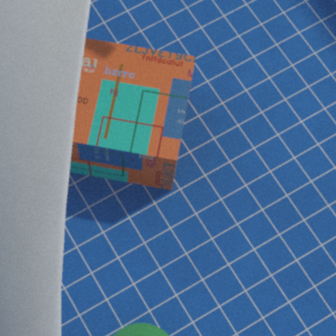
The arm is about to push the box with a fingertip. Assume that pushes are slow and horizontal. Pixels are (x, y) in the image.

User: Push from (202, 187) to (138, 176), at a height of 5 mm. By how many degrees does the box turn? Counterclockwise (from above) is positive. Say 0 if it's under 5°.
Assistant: -31
